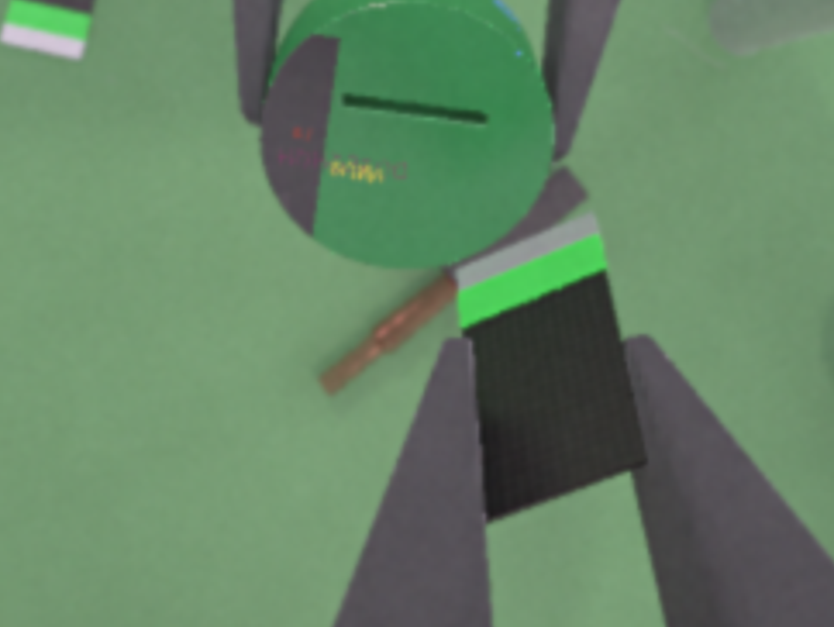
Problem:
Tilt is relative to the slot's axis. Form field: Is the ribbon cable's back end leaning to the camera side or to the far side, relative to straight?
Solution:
The back end leans 8.2° to the far side.
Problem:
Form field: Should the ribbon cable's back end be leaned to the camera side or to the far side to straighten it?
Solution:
The back end should be leaned 8.2° to the camera side.
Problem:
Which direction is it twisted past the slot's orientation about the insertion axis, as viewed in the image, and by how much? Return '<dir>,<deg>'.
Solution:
counterclockwise,37.3
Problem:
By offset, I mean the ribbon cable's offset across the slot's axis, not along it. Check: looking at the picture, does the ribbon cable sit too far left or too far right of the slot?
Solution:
Too far right
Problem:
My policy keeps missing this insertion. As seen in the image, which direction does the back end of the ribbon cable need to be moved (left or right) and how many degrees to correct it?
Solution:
Right, 2.1 degrees
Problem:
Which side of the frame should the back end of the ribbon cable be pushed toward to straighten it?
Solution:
Right
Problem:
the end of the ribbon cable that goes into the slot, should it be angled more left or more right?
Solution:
left
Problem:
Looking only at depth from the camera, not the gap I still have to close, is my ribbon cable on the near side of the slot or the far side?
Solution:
It's on the far side.
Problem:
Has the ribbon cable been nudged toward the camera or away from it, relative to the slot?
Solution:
Away from it
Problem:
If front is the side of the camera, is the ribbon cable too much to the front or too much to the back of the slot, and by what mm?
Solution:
Too much to the back, 13.5 mm.
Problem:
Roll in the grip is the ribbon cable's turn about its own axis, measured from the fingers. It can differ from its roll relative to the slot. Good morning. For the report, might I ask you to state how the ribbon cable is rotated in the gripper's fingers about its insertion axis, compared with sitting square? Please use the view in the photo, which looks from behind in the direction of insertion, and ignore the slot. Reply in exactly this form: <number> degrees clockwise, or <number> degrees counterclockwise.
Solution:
27.6 degrees counterclockwise
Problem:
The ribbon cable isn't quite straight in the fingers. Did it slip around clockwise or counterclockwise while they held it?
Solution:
It slipped around counterclockwise, 27.6 degrees.
